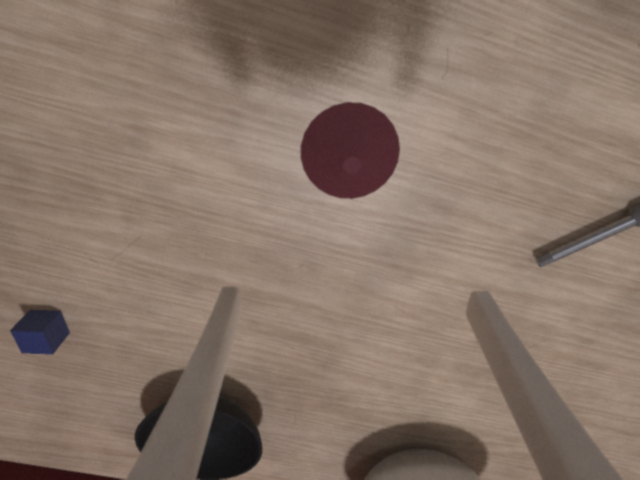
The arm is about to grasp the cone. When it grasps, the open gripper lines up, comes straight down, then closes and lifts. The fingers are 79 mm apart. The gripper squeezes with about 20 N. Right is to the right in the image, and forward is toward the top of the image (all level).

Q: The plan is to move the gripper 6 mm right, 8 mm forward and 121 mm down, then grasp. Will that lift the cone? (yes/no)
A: no

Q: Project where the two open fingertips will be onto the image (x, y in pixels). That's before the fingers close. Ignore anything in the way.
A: [285, 159] and [415, 161]

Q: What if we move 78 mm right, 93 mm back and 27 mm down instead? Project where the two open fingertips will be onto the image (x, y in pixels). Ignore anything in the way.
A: [415, 403] and [564, 405]

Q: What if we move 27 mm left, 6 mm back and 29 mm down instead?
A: [189, 263] and [377, 267]

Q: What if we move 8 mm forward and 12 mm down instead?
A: [244, 260] and [461, 264]

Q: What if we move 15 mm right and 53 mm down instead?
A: [293, 224] and [462, 227]

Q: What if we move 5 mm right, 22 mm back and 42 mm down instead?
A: [273, 277] and [441, 280]

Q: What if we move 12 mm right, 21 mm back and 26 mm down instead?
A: [284, 297] and [466, 300]

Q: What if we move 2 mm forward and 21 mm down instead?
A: [250, 259] and [451, 263]

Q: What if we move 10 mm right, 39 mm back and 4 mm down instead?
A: [276, 367] and [469, 370]
